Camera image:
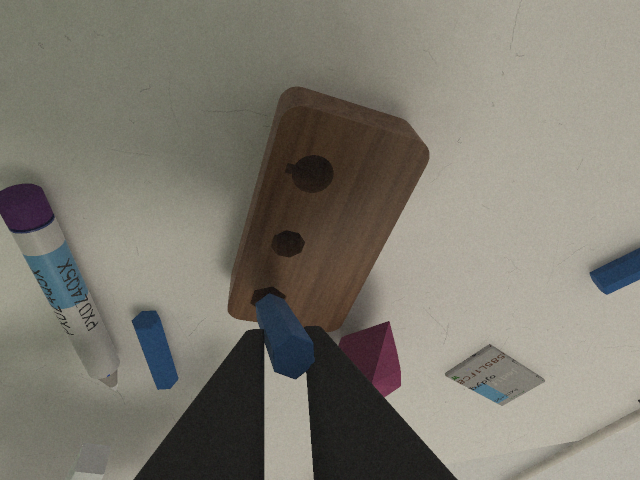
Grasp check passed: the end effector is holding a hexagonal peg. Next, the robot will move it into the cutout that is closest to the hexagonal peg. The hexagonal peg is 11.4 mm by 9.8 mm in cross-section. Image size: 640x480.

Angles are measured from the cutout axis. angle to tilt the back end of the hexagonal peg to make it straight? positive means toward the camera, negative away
-31°
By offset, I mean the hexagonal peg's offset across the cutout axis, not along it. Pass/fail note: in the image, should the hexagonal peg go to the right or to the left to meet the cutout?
To the left
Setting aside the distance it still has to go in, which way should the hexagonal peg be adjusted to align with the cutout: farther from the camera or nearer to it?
Farther
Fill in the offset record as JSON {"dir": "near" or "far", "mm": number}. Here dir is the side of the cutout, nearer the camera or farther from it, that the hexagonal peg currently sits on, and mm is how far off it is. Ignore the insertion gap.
{"dir": "near", "mm": 3.7}
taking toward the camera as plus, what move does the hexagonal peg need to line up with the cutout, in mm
-3.7 mm
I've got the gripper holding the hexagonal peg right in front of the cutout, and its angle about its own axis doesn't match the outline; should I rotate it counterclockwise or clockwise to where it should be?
Rotate it 17° clockwise.
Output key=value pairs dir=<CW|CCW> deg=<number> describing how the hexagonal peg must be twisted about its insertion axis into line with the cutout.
dir=CW deg=17
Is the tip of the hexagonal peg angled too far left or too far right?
Too far left
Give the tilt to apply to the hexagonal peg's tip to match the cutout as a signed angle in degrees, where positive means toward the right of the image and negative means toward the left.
+7°
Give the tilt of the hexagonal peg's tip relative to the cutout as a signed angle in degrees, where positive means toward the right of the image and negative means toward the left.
-7°
